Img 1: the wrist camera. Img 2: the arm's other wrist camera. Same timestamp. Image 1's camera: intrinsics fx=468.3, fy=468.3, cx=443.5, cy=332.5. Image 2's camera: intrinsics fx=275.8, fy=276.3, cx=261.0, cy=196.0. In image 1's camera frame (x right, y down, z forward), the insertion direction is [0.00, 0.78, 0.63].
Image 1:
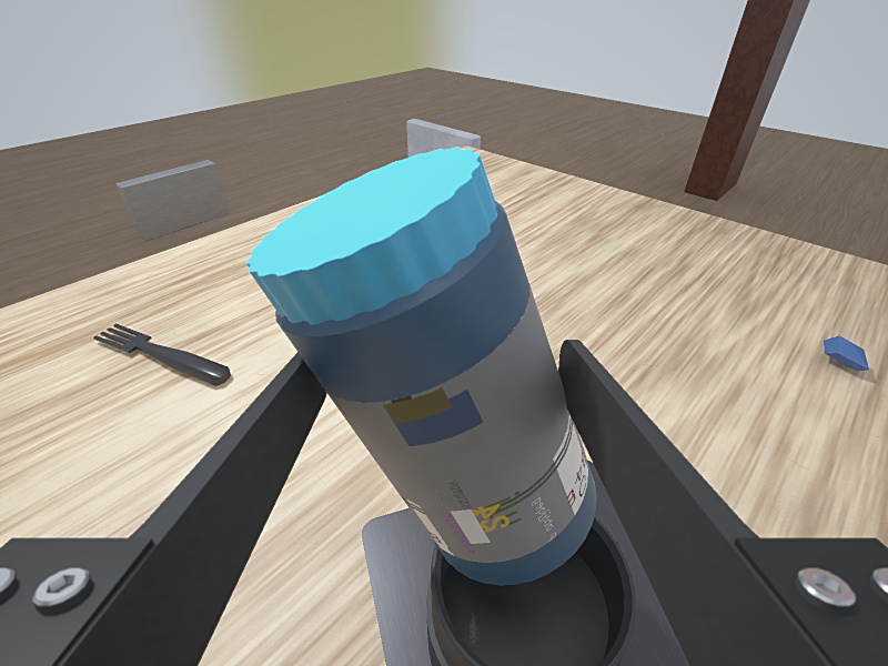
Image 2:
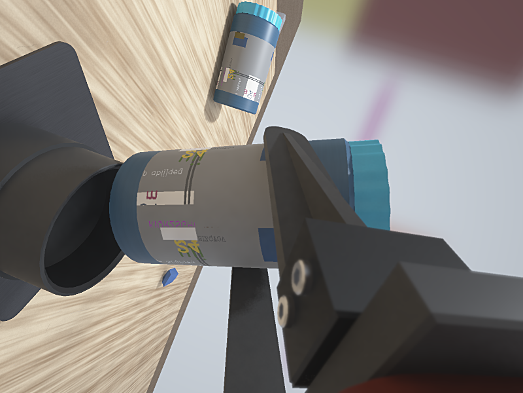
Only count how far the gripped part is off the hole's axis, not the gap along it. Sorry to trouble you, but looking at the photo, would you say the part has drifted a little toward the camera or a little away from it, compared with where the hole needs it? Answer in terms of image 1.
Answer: away
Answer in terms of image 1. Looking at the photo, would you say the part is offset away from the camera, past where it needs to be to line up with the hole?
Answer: Yes
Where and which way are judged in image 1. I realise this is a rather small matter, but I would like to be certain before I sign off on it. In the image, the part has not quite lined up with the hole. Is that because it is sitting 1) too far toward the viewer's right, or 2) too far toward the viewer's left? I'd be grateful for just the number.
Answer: 2
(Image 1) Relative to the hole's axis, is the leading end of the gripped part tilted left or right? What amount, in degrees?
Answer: Right, 22°
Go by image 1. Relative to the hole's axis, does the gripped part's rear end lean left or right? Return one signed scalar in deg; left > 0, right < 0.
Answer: +22
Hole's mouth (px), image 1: (531, 572)
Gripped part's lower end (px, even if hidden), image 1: (511, 502)
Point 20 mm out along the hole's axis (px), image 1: (538, 543)
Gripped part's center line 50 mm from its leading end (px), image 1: (463, 408)
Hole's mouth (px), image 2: (105, 228)
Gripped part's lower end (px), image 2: (148, 207)
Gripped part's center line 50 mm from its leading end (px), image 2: (233, 205)
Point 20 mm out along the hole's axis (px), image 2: (140, 242)
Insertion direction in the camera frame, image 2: [-0.94, -0.33, 0.10]
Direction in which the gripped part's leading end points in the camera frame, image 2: [-0.97, 0.02, 0.23]
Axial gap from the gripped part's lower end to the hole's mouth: 1.1 cm
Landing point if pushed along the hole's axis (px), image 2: (130, 200)
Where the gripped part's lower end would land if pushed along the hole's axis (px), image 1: (508, 517)
